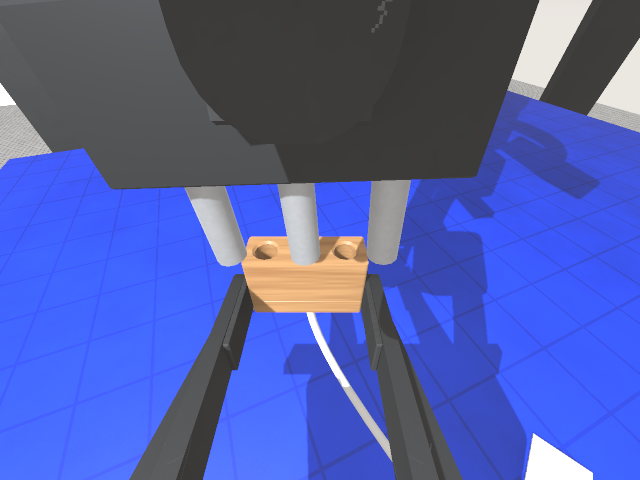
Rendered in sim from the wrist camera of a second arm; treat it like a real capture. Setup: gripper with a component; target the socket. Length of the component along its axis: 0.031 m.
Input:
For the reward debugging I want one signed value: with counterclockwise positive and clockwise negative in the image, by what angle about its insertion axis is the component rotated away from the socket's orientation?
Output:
-2.6°

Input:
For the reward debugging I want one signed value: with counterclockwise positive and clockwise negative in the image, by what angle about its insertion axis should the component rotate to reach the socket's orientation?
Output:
2.6°

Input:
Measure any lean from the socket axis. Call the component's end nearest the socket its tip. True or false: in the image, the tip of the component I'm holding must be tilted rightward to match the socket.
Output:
False

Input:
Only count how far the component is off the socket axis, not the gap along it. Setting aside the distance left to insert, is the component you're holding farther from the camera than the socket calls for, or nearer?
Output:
Nearer

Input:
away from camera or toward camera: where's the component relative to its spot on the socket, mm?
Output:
toward camera, 27.9 mm

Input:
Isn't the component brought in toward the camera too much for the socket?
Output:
Yes
